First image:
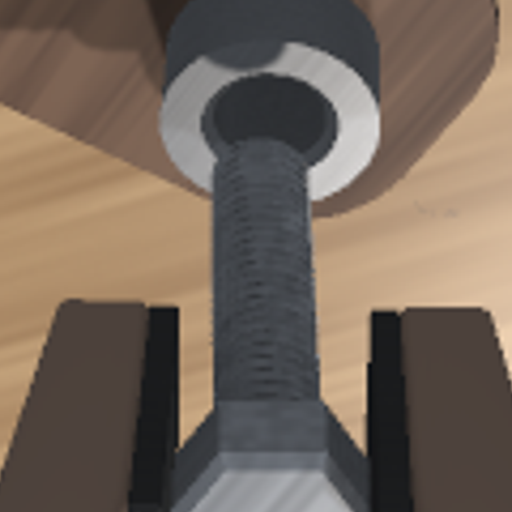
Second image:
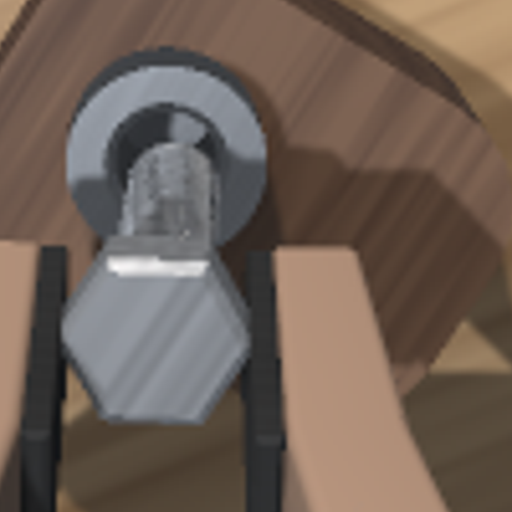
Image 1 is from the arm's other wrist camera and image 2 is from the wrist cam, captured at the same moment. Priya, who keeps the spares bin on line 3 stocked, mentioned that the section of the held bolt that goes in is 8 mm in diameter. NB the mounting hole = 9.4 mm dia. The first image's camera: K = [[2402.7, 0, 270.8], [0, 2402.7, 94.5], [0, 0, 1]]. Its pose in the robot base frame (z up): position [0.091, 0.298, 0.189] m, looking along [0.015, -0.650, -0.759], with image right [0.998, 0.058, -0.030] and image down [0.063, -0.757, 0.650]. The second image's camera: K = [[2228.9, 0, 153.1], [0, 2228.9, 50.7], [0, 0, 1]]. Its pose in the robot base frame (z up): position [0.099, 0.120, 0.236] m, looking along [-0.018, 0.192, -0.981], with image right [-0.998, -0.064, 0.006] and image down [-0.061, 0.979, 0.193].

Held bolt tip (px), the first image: (259, 173)
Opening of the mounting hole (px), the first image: (269, 126)
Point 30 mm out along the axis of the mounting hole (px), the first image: (257, 399)
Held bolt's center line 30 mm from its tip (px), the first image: (268, 444)
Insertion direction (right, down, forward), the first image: [0.03, -0.65, 0.76]
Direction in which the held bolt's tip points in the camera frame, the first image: [-0.02, -0.61, 0.80]
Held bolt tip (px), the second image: (174, 184)
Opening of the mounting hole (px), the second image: (166, 164)
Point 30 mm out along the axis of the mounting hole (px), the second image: (171, 259)
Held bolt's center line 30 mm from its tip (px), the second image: (158, 307)
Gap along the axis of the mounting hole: 6.1 mm
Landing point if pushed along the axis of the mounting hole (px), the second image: (173, 167)
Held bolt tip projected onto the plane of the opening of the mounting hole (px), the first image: (262, 123)

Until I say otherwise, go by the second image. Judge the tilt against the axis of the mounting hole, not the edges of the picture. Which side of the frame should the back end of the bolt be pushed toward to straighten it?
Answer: Right

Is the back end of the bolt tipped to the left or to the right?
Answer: left

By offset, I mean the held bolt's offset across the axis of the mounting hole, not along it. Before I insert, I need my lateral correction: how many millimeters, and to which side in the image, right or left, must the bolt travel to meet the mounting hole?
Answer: 0.6 mm, left

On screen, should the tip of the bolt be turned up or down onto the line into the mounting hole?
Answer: down
